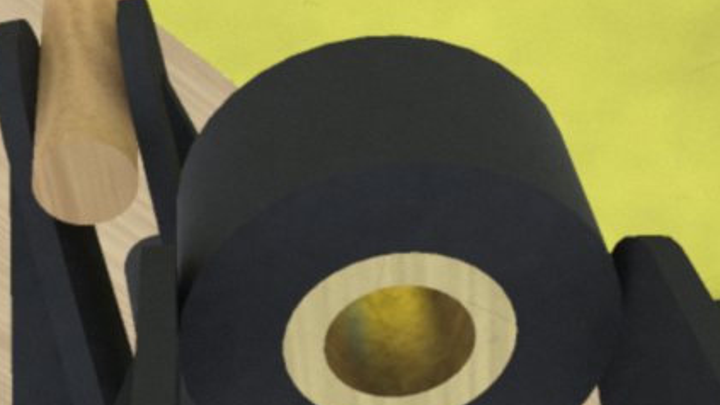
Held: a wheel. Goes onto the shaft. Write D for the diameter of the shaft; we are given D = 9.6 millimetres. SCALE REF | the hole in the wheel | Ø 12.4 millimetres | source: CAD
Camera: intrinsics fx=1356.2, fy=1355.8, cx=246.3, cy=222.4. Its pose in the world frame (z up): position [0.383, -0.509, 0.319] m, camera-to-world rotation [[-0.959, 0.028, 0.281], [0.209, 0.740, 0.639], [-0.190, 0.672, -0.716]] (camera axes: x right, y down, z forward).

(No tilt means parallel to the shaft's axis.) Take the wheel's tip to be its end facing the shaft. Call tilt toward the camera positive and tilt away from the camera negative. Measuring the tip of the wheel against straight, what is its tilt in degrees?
-2.0°

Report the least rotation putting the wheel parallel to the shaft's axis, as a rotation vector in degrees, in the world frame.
[-2, -2, -1]

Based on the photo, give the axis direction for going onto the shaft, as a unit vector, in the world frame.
[0.28, 0.00, -0.96]

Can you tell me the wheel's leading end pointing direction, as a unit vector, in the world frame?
[0.25, 0.04, -0.97]

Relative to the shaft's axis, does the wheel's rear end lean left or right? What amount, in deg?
Left, 2.1 degrees

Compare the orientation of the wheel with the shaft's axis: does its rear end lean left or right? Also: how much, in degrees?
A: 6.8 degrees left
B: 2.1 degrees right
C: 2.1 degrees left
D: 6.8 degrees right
C

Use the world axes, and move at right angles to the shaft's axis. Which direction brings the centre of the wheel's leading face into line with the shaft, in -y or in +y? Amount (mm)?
-y, 8 mm

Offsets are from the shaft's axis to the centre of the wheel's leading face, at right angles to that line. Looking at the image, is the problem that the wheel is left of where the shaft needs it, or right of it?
It's right of it.

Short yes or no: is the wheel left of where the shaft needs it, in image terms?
No

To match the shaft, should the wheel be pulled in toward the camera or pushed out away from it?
Pulled in
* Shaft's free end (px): (85, 184)
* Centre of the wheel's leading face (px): (372, 200)
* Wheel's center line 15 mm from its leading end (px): (393, 309)
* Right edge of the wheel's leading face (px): (566, 181)
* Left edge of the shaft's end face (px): (33, 190)
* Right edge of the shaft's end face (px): (138, 177)
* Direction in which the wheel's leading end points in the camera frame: [-0.04, -0.61, 0.79]
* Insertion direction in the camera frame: [-0.08, -0.64, 0.77]
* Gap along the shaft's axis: 1 mm
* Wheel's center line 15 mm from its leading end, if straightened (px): (400, 312)
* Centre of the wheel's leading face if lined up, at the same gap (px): (85, 194)
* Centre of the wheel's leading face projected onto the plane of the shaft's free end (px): (369, 190)
